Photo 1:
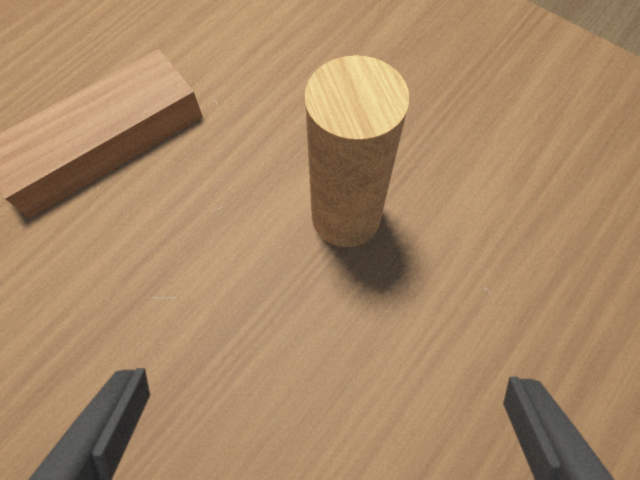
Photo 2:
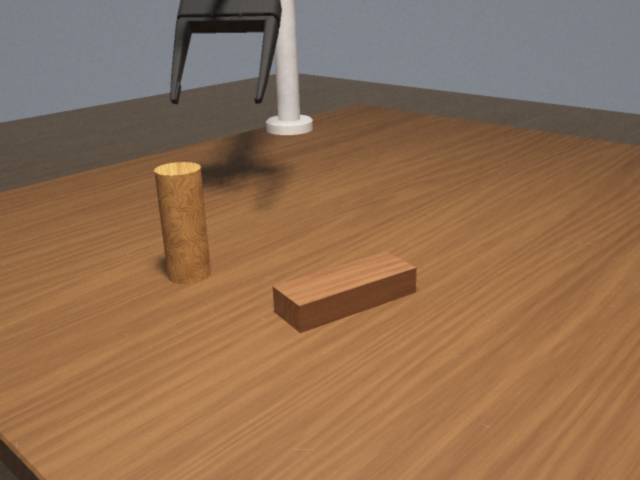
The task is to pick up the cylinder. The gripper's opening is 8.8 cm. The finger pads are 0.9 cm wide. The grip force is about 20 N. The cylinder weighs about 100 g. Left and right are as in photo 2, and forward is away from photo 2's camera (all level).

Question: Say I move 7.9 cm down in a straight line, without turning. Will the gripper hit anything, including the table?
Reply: No
